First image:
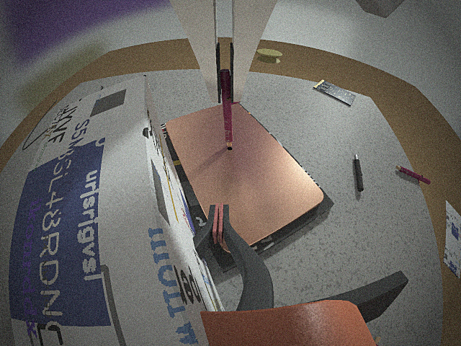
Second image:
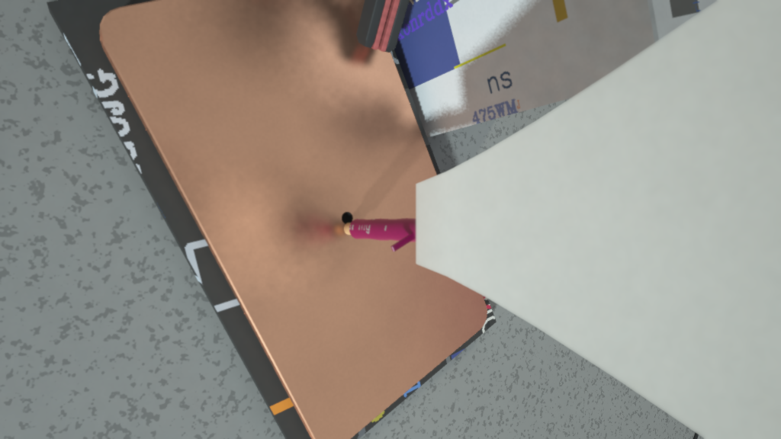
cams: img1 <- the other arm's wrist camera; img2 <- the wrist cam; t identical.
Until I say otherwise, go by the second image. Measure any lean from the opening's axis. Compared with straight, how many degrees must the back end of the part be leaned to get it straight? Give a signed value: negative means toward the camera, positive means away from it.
-2.3°
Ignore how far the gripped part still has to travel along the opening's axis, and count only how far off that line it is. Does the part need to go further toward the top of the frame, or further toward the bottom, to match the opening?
Further toward the top
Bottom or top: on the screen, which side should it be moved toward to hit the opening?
top
